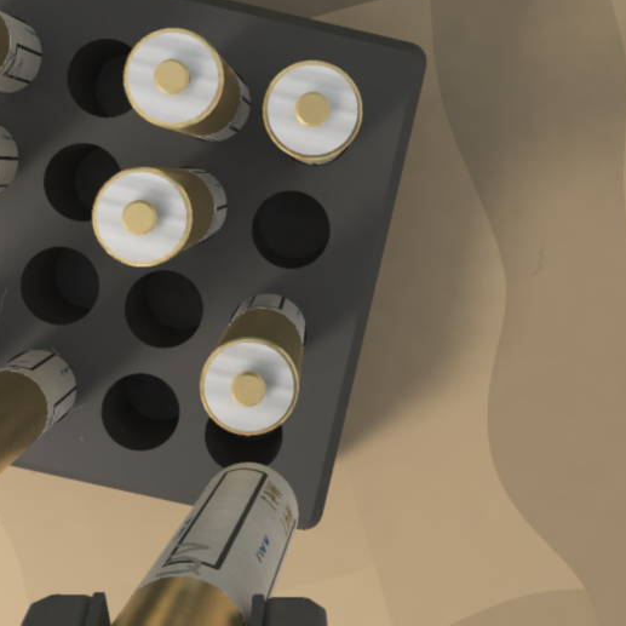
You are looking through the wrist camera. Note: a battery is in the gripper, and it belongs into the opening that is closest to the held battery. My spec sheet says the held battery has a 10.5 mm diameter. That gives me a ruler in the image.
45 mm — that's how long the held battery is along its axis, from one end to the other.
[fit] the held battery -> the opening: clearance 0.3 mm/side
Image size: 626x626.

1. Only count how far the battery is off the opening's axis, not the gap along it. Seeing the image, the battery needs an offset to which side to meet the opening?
The left

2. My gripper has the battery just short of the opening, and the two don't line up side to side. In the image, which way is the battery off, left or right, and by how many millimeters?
Right, 3 mm

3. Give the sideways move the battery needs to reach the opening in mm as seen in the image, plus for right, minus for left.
-3 mm

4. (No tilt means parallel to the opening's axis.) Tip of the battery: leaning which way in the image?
Right

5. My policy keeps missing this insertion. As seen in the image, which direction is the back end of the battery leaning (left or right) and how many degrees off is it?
Left, 7 degrees

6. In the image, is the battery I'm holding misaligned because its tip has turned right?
Yes

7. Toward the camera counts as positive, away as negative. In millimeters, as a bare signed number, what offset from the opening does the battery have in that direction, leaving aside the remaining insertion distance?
2

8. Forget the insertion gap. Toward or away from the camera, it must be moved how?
Away from the camera
